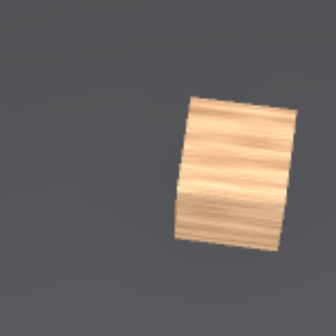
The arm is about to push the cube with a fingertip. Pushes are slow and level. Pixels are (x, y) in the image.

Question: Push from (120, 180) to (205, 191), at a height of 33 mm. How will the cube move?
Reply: It slides, and turns counterclockwise by about 30° (seen from above).
